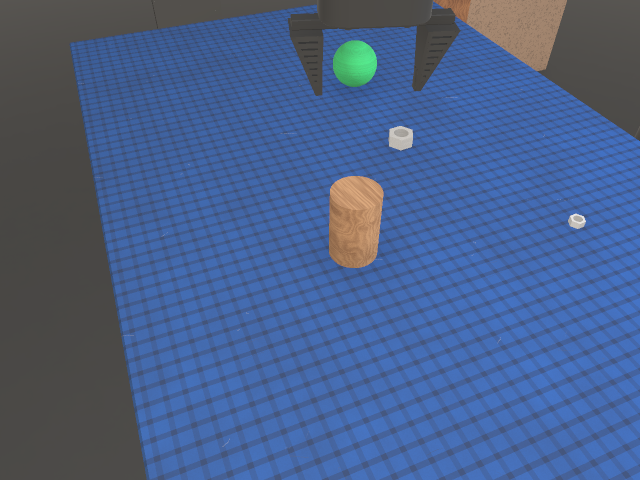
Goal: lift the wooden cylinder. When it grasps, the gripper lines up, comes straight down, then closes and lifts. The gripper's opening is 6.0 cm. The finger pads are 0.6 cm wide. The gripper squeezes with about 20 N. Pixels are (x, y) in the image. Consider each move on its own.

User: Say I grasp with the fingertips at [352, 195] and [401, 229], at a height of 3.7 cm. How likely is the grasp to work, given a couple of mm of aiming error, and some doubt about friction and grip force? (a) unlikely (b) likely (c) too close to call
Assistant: c

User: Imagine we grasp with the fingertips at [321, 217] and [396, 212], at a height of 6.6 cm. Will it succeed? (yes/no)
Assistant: no

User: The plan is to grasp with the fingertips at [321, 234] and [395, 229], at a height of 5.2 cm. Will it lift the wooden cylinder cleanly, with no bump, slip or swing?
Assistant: No.

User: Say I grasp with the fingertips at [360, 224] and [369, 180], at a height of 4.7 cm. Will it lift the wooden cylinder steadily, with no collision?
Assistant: No

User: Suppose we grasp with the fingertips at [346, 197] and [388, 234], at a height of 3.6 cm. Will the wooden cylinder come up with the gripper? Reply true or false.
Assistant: true

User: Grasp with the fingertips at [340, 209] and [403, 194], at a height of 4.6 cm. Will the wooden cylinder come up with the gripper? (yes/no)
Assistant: no
